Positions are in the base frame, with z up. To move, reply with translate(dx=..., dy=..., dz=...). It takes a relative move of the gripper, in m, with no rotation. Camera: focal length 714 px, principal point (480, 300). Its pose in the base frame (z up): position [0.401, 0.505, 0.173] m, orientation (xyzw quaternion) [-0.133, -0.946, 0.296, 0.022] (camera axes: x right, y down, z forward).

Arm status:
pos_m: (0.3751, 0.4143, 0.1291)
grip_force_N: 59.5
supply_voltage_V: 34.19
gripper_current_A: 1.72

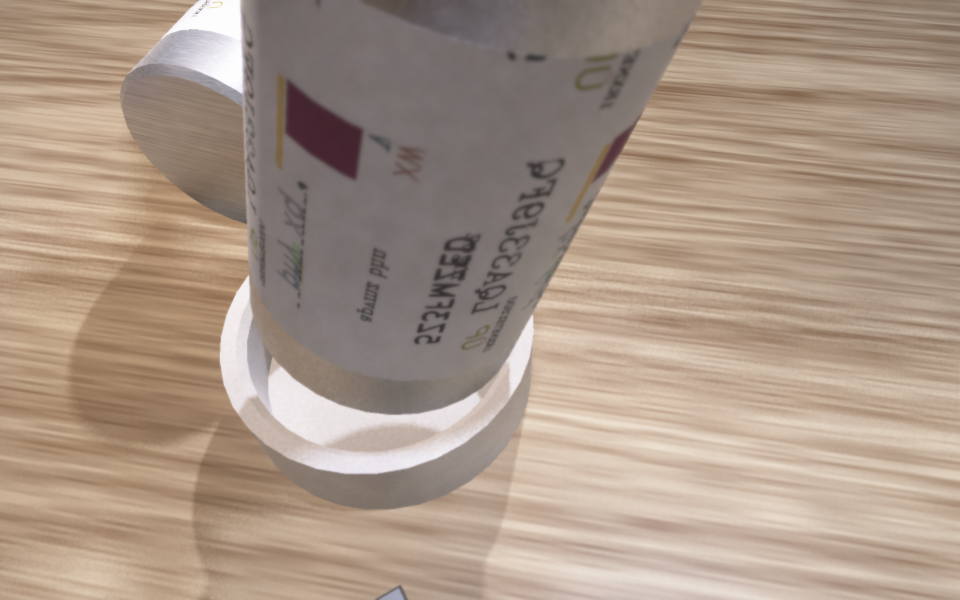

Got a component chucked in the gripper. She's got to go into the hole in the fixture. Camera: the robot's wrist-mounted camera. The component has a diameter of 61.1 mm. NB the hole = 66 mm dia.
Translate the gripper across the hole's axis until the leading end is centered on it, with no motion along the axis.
translate(dx=0.0046, dy=-0.0040, dz=0.0000)
